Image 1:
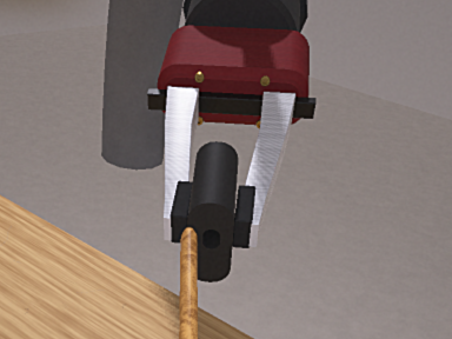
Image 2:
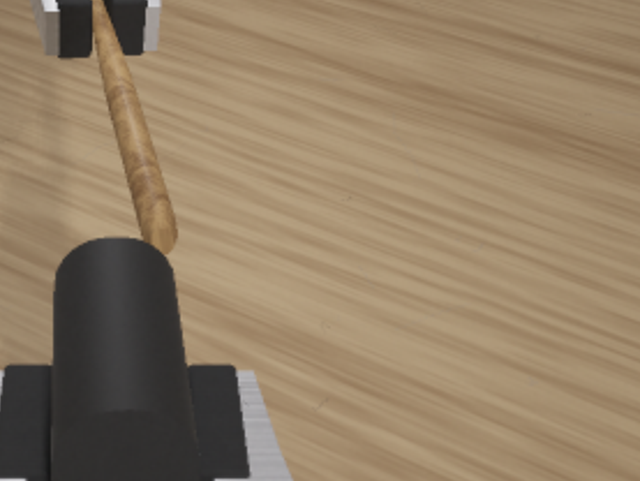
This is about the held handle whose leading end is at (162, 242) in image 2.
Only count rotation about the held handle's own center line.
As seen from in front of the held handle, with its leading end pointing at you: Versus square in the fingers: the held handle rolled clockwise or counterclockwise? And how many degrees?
10 deg counterclockwise
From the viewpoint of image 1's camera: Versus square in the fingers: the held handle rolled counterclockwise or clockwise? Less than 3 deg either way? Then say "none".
clockwise
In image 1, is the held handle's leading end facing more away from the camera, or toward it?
away
